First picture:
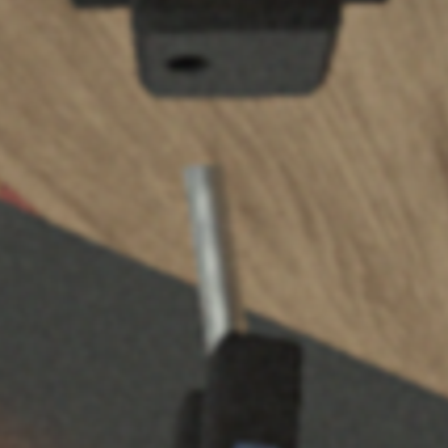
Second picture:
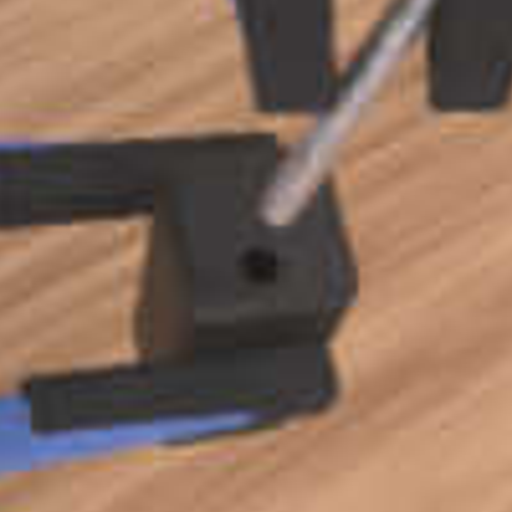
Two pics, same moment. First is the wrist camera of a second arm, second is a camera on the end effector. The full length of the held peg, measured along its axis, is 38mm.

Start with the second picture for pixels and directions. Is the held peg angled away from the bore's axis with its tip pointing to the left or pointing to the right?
left
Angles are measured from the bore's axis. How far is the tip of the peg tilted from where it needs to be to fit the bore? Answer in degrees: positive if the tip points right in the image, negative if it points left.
-9°
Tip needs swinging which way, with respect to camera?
Away from the camera.
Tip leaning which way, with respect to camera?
Toward the camera.
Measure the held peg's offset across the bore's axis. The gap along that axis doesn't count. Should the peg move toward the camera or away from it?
toward
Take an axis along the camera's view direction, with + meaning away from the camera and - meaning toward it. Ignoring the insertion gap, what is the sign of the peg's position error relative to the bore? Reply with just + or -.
+
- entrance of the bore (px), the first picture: (187,64)
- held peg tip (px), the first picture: (203,166)
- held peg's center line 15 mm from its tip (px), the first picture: (222,304)
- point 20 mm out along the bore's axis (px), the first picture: (191,239)
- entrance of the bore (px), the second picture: (261,265)
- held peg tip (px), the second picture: (278,209)
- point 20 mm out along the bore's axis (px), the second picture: (289,187)
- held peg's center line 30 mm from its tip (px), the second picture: (394,33)
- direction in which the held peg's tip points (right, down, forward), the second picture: [-0.42, 0.52, 0.74]
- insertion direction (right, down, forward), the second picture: [-0.22, 0.39, 0.89]
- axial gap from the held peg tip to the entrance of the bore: 11.8 mm
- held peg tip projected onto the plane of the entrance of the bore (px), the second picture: (262,253)
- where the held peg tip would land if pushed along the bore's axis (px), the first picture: (201,65)
